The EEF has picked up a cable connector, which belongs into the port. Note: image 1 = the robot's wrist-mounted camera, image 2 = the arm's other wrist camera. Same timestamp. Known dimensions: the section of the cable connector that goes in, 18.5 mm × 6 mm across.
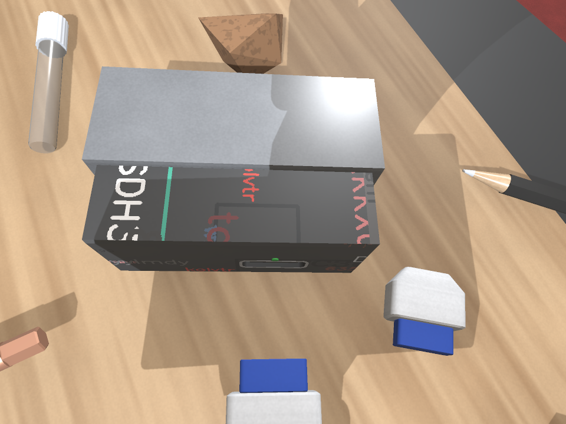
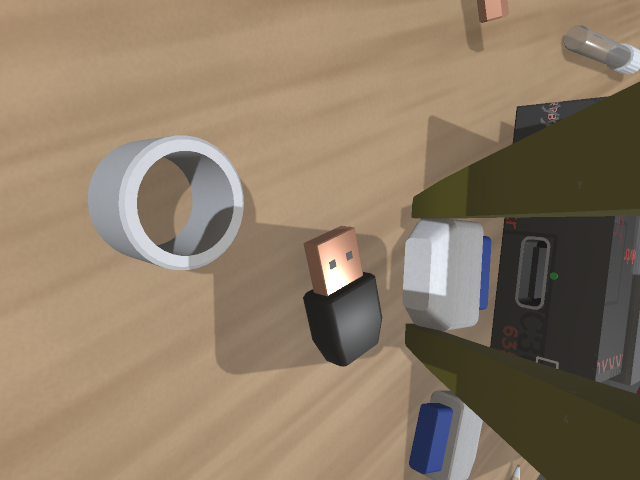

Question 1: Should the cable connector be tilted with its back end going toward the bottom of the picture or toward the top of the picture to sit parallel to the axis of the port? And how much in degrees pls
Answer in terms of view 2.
0°
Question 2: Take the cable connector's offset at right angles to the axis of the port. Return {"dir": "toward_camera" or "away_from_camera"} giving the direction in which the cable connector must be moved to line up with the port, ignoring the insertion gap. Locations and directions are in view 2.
{"dir": "toward_camera"}
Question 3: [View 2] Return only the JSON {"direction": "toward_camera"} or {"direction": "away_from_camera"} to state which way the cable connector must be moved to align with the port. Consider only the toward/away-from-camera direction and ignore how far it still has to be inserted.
{"direction": "toward_camera"}
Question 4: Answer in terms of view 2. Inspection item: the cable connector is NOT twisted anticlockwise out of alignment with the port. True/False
False
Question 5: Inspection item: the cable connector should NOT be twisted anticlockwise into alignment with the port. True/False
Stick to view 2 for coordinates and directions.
True
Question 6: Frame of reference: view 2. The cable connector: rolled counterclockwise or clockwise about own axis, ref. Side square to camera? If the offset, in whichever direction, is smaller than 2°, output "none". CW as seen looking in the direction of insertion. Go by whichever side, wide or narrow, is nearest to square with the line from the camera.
clockwise
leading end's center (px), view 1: (273, 359)
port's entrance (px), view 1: (273, 264)
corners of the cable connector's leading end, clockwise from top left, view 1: (239, 359), (307, 358), (305, 358), (241, 359)
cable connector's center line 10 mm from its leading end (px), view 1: (273, 398)
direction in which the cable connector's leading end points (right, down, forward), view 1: [-0.02, -0.93, 0.37]
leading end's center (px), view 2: (479, 272)
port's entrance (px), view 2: (532, 272)
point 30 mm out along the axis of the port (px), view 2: (478, 273)
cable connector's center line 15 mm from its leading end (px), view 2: (445, 273)
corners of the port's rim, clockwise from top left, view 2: (524, 238), (547, 240), (540, 307), (517, 303)
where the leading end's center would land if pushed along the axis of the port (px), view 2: (526, 271)
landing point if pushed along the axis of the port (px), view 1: (273, 265)
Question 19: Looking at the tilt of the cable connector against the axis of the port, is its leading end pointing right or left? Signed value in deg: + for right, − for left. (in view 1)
0
